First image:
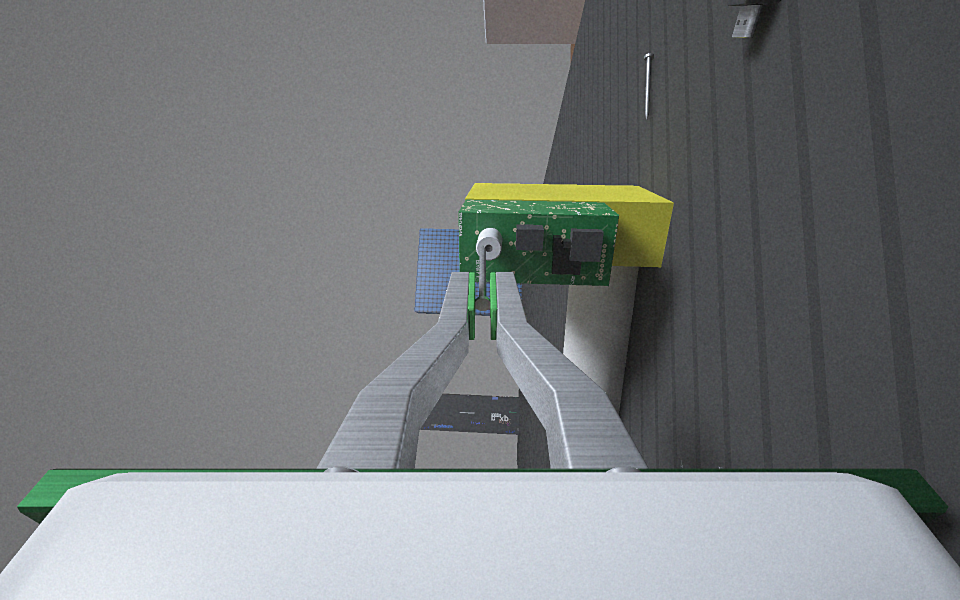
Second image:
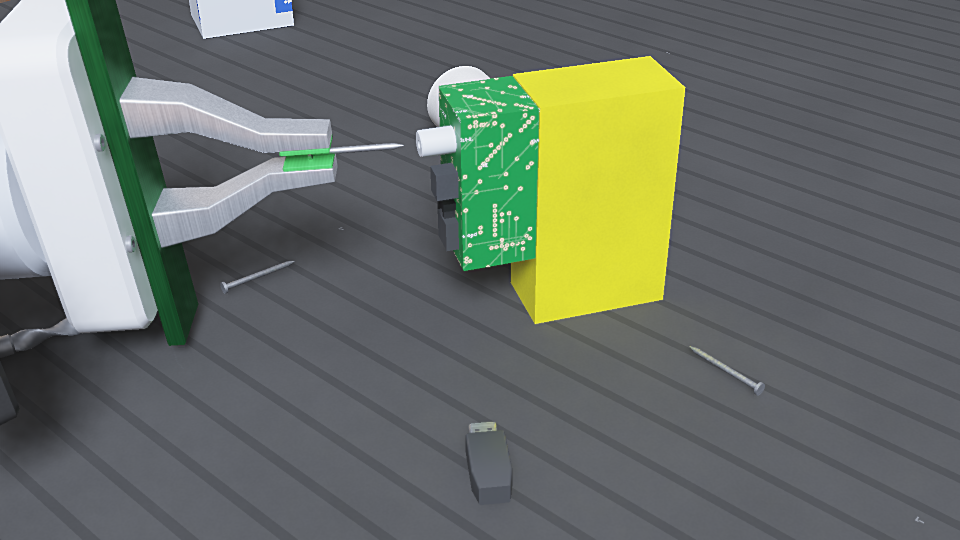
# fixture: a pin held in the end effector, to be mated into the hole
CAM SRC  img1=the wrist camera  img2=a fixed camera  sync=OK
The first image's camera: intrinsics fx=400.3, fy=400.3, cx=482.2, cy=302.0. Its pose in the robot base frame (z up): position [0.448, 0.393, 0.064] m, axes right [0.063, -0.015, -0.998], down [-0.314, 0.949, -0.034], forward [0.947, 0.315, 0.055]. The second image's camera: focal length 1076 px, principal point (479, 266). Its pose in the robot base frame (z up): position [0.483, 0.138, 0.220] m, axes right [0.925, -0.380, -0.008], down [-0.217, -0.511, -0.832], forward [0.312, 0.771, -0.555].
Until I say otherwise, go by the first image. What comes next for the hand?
Tilt the pin's tail end 7 degrees to the left and 15 degrees nearer to the camera, pivoting on its leading end. Move the pin 2.1 mm to the right and 2.1 mm further from the camera. Then push it straight in.
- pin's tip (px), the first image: (482, 245)
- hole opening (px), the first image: (488, 248)
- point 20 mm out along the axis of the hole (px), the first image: (485, 268)
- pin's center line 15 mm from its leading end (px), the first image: (482, 273)
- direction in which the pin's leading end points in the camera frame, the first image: [0.00, -0.64, 0.77]
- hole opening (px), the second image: (418, 144)
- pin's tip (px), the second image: (403, 145)
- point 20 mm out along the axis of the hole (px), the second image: (354, 153)
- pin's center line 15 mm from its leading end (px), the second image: (353, 149)
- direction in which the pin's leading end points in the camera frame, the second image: [1.00, -0.07, -0.02]
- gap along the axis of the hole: 5.3 mm
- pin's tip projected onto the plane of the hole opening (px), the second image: (420, 142)
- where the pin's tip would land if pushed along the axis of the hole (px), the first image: (483, 240)
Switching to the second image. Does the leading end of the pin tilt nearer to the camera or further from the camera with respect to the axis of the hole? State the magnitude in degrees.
nearer, 16 degrees
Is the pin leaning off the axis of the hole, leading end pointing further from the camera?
no
